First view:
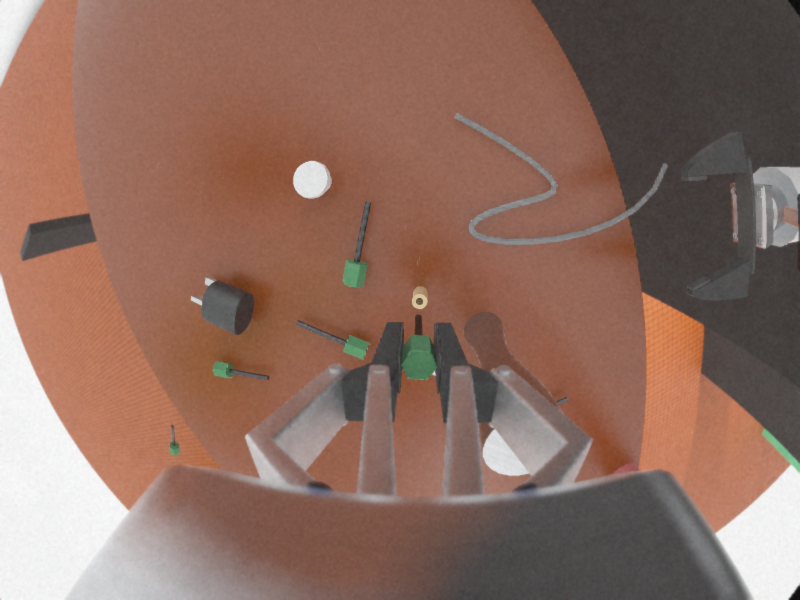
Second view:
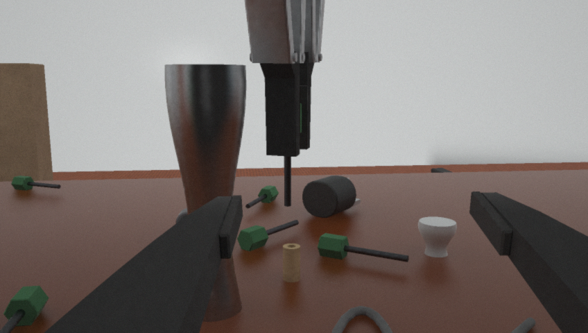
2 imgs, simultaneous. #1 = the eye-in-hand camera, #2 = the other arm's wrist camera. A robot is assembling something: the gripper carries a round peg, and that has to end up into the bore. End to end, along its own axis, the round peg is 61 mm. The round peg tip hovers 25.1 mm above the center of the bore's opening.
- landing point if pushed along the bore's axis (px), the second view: (287, 245)
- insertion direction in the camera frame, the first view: [0.11, -0.29, 0.95]

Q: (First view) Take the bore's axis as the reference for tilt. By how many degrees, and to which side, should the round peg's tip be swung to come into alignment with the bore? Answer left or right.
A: 2 degrees, right

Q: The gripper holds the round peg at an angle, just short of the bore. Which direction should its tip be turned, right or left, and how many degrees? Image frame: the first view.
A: Right, 2 degrees
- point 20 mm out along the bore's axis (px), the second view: (291, 214)
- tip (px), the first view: (418, 317)
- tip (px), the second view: (287, 205)
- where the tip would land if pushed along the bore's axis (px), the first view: (419, 304)
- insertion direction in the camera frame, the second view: [0.00, 0.99, 0.17]
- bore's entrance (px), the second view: (291, 246)
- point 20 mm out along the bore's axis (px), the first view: (418, 311)
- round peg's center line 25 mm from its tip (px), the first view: (418, 333)
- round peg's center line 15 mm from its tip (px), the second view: (287, 181)
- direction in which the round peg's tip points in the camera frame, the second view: [0.00, 0.98, 0.21]
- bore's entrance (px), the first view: (419, 301)
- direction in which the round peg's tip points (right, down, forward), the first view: [0.07, -0.28, 0.96]

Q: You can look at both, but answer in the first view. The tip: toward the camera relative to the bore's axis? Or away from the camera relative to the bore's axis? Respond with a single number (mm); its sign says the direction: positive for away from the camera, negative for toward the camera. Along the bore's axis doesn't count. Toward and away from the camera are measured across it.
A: 2.4

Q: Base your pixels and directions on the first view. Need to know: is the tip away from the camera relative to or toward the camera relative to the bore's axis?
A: away

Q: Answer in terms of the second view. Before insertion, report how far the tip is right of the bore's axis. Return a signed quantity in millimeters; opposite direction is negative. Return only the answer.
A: -2.3

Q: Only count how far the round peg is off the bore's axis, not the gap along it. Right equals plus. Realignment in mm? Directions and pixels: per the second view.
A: 2.3 mm
